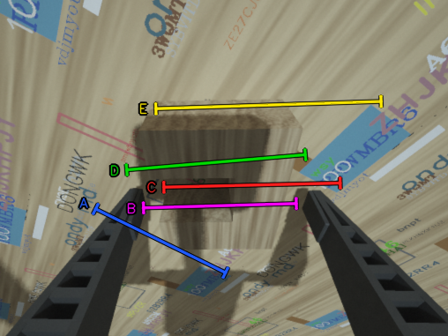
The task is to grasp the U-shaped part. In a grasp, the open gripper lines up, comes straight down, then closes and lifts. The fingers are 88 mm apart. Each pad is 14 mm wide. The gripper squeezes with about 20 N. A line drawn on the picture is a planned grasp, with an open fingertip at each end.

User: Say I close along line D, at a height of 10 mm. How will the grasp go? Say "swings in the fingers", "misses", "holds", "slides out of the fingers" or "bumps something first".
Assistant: holds
